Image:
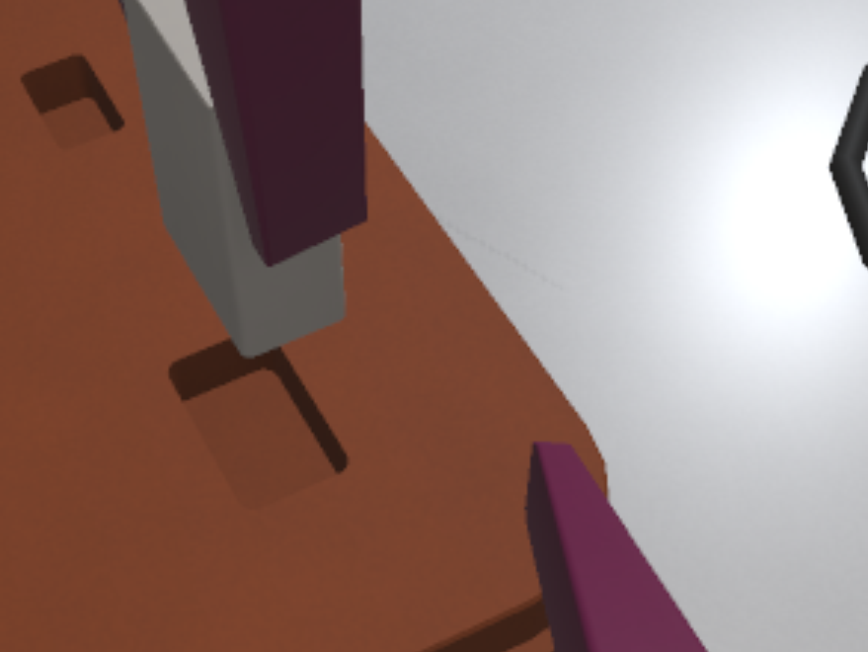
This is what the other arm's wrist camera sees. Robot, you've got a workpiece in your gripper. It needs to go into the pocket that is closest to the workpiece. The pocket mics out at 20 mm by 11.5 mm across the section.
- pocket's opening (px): (256, 415)
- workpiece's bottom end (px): (252, 267)
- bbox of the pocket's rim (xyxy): [162, 323, 354, 514]
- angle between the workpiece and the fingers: 5 degrees
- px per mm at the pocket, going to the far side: 8.3
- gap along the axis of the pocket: 21.6 mm
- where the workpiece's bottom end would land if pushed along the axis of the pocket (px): (270, 408)
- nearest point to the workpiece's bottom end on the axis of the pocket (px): (237, 274)

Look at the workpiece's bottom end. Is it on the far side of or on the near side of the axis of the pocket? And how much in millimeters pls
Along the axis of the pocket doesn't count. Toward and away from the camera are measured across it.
0.5 mm to the far side
